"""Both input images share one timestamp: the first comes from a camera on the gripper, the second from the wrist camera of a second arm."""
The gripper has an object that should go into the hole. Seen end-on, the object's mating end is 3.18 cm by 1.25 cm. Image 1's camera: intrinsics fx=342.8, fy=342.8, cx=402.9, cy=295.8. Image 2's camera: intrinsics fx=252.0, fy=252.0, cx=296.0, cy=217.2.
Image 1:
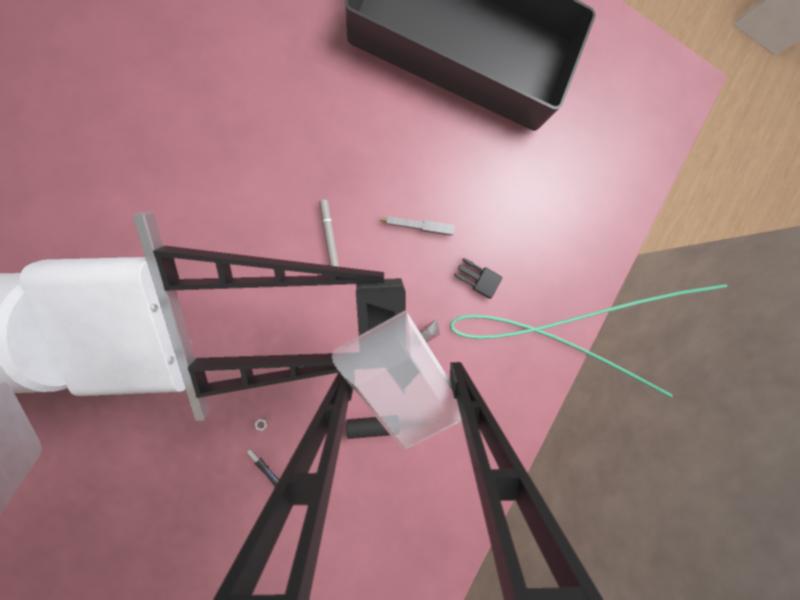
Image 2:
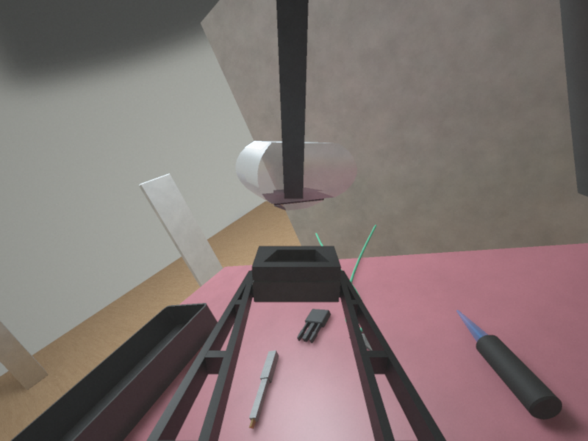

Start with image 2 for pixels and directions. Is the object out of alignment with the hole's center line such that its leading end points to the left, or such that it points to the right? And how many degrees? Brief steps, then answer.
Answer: Leading end at (294, 208)
10 mm back along its center line: (295, 191)
If it were straight, that would be at (294, 191)
The difference has a component of 0.4 px to the right
At about 1.75 px/mm, that's 0.4 / 1.75 = 0.2 mm
Its rear end leans asin(0.2 / 10) = 1° that way, so its leading end points to the left
Final answer: left, 1°
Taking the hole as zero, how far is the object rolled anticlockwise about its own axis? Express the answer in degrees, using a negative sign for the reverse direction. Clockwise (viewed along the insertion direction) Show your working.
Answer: Across its leading end, its midline runs from (284, 209) to (304, 207)
Matched to the hole, that would run from (283, 208) to (306, 208)
So it's rolled about 28° anticlockwise
Final answer: 28
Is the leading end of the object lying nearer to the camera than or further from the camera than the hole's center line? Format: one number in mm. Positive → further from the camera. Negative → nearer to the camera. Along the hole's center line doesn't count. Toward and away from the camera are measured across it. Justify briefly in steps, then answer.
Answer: Image 2: leading end at (294, 208), hole at (296, 255)
Image 1: leading end at (398, 354), hole at (382, 332)
Let g be the gap along the axis, d the offset away from image 2's camera, and s the offset to the right in image 2
s ≈ -1.0 mm
In image 2 it looks 27.3 mm out along the axis: 0.9 g + 0.44 d = 27.3
In image 1 it looks 6.4 mm across the axis (right is positive): 1.0 d - 0.06 s = 6.4
Solving: g = 27.2 mm, d = 6.3 mm
Final answer: 6.3
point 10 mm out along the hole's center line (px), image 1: (383, 340)
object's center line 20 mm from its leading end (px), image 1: (402, 379)
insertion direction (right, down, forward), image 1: [-0.11, -0.37, 0.92]
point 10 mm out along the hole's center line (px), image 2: (296, 239)
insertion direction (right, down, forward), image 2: [0.00, 0.95, 0.31]
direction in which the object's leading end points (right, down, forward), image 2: [-0.02, 0.95, 0.30]
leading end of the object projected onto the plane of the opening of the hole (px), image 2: (294, 250)
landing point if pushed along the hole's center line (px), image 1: (393, 329)
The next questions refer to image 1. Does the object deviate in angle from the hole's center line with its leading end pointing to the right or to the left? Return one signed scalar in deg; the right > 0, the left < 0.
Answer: 0
